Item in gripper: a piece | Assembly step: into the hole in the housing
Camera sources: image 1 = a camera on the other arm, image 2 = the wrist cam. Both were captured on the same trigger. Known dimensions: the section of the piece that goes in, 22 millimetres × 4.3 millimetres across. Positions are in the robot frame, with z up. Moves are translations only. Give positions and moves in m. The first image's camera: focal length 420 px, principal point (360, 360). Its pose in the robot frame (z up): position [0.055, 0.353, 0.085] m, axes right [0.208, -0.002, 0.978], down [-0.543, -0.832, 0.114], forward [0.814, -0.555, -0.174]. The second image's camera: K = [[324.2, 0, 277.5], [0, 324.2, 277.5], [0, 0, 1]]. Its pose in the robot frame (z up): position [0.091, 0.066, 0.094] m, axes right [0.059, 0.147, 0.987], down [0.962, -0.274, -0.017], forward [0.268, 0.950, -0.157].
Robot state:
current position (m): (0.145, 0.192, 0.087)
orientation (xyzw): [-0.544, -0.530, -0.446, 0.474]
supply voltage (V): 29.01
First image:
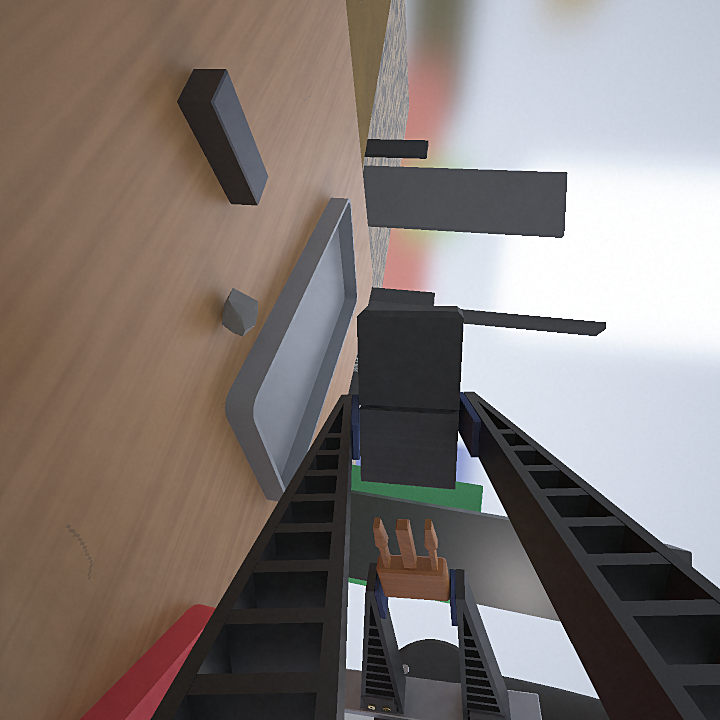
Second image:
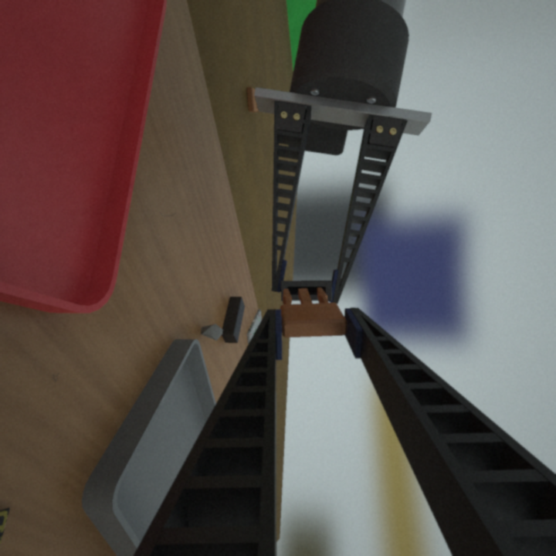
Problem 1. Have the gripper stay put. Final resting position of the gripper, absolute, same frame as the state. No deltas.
(0.145, 0.192, 0.087)
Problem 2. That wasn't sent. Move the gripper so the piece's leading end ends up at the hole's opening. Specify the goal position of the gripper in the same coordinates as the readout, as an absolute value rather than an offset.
(0.150, 0.210, 0.088)
